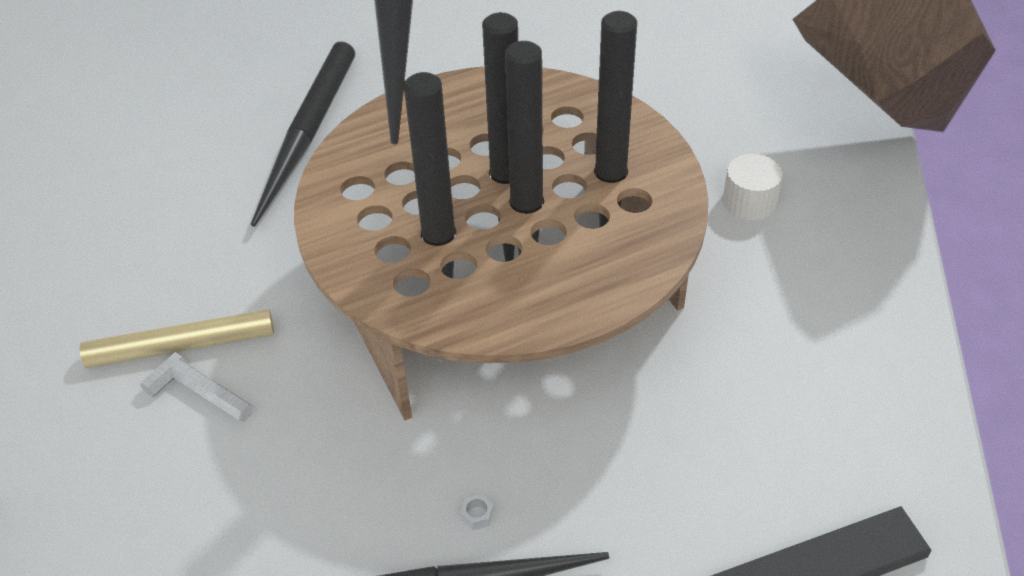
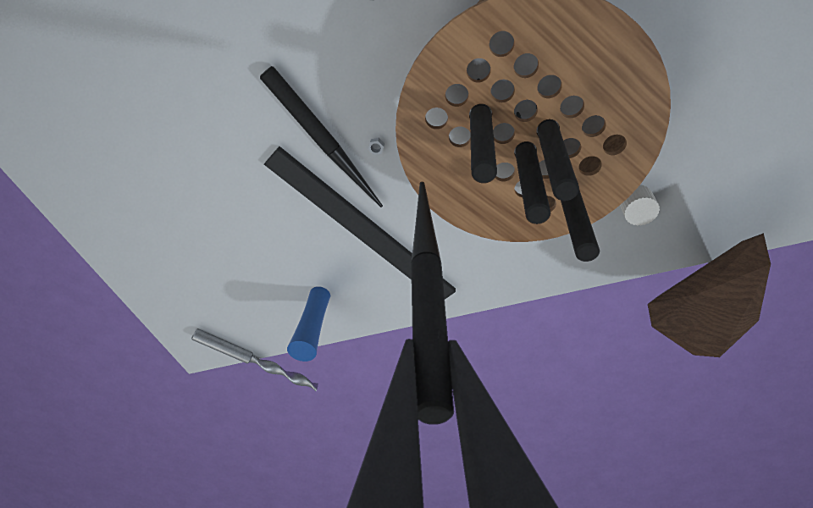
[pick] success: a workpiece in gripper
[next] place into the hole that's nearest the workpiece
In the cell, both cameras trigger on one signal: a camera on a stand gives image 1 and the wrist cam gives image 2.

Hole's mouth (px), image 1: (411, 282)
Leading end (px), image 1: (394, 142)
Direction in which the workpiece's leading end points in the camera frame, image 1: [-0.07, 0.70, 0.71]
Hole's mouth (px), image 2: (436, 118)
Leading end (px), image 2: (422, 183)
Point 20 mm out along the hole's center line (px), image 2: (434, 134)
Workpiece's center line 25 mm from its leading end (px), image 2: (423, 217)
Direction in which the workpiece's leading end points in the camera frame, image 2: [-0.01, -0.65, 0.76]
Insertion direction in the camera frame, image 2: [0.09, -0.61, 0.79]
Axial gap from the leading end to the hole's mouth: 64.7 mm
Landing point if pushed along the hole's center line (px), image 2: (429, 124)
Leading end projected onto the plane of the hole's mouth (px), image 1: (415, 293)

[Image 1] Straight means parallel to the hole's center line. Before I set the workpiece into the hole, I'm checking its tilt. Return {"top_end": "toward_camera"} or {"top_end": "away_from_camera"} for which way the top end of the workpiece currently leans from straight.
{"top_end": "away_from_camera"}

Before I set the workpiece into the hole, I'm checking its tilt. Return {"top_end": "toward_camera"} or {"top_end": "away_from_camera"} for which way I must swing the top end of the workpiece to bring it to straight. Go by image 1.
{"top_end": "toward_camera"}

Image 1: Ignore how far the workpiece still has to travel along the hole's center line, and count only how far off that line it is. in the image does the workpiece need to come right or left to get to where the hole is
left

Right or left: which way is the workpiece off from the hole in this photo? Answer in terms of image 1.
It's off to the right.

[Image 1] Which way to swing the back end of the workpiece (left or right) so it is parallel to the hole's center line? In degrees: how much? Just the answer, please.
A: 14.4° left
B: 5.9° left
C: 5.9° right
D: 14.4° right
B

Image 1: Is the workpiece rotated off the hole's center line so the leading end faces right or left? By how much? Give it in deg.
5.9° left

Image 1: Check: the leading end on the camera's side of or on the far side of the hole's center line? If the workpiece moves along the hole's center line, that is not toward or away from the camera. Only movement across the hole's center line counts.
Camera's side

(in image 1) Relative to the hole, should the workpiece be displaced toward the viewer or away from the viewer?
Away from the viewer
